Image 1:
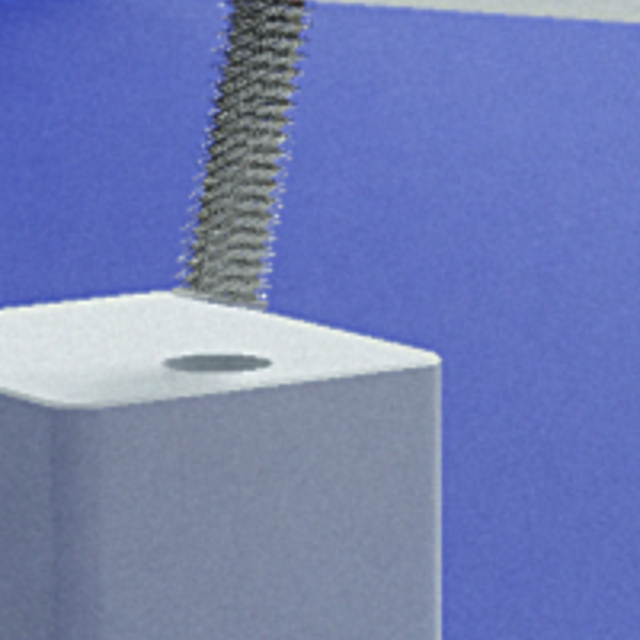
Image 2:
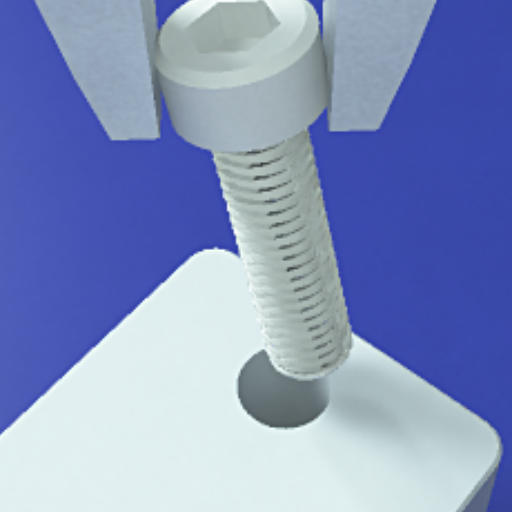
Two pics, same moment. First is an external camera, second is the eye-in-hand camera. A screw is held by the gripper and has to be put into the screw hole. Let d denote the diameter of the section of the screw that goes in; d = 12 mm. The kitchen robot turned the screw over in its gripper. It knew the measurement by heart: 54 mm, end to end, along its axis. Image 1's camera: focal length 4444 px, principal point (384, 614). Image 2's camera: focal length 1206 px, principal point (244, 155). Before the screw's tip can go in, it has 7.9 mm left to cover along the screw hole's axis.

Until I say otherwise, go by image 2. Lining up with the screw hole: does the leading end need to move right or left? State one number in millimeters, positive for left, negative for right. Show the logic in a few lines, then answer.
Leading end at (310, 347), screw hole at (284, 386)
Gap along the axis ≈ 7.9 mm
Pushed straight in, it lands at (309, 377)
Its miss has a component of 24.9 px right
Scale that way ≈ 7.1 px/mm
Offset = 24.9 / 7.1 = 3.5 mm
Answer: 3.5
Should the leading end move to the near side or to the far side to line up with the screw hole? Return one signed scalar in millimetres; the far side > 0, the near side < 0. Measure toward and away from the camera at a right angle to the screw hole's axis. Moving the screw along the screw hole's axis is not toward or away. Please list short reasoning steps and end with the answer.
Image 2: leading end at (310, 347), screw hole at (284, 386)
Image 1: leading end at (218, 303), screw hole at (216, 363)
Let g be the gap along the axis, d the offset away from image 2's camera, and s the offset to the right in image 2
s ≈ 3.5 mm
In image 2 it looks 5.2 mm out along the axis: 0.51 g + 0.86 d - 0.02 s = 5.2
In image 1 it looks 7.1 mm out along the axis: 0.98 g - 0.05 d - 0.17 s = 7.1
Solving: g = 7.9 mm, d = 1.4 mm
Answer: -1.4
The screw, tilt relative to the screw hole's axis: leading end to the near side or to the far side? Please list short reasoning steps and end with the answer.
If it were straight, the screw would be seen about 33° from end-on
It's seen about 41° from end-on
Its tail end leans 41 - 33 = 8° to the far side, so its leading end points to the near side
Answer: near side
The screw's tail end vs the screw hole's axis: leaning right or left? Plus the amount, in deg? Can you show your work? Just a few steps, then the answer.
Leading end at (310, 347)
50 mm back along its center line: (239, 54)
If it were straight, that would be at (316, 89)
The difference has a component of 78.8 px left
At about 9.28 px/mm, that's 78.8 / 9.28 = 8.5 mm
Its tail end leans asin(8.5 / 50) = 10° that way, so its leading end points right
Answer: left, 10 deg
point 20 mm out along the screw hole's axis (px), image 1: (215, 196)
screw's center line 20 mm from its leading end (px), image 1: (247, 135)
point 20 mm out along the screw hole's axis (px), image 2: (284, 304)
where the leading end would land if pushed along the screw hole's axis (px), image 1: (219, 368)
